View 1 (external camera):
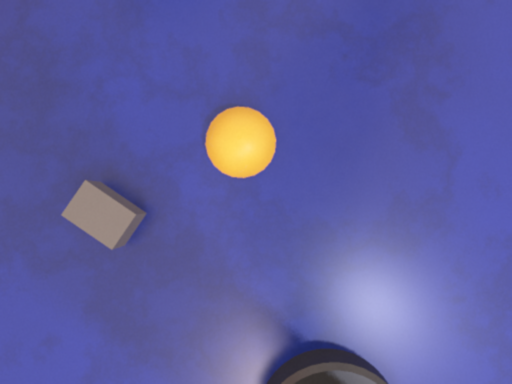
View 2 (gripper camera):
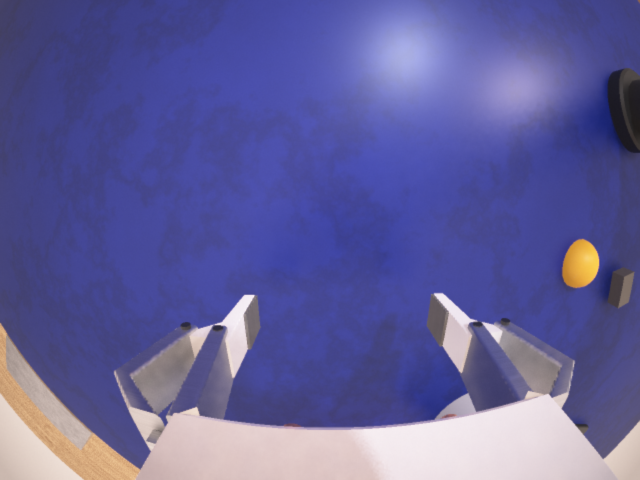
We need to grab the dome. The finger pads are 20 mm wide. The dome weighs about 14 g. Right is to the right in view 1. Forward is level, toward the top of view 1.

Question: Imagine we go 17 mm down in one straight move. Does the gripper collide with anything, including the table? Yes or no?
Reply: No
